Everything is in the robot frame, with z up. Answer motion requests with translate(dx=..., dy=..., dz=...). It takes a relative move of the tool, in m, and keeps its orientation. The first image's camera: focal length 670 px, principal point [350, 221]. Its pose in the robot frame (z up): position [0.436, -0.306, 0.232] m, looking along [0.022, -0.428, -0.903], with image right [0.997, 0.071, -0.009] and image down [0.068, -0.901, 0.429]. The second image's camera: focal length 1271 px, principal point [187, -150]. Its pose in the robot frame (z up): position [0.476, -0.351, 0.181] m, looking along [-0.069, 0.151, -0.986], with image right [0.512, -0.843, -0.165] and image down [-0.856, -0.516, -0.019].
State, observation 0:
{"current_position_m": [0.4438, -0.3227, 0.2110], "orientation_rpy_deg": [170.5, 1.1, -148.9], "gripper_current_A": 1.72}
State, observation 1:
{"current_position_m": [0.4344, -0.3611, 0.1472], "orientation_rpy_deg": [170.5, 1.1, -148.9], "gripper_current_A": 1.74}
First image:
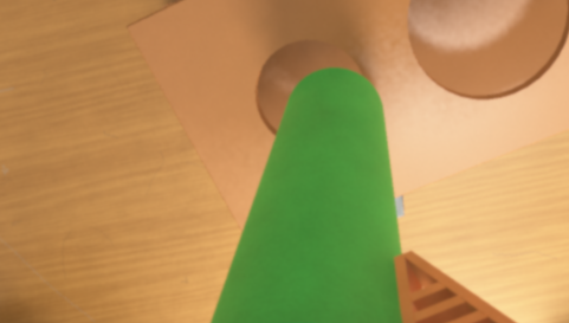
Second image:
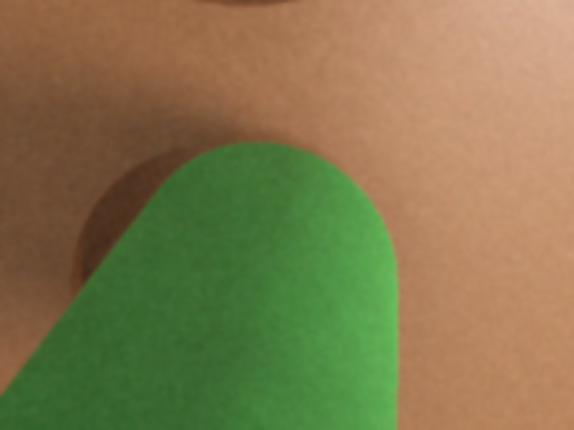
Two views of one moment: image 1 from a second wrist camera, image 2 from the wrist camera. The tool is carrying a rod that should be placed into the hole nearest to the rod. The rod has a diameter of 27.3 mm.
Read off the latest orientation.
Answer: [170.5, 1.1, -148.9]
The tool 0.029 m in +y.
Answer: translate(dx=0.0000, dy=0.0290, dz=0.0000)
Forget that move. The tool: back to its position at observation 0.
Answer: translate(dx=0.0094, dy=0.0384, dz=0.0638)
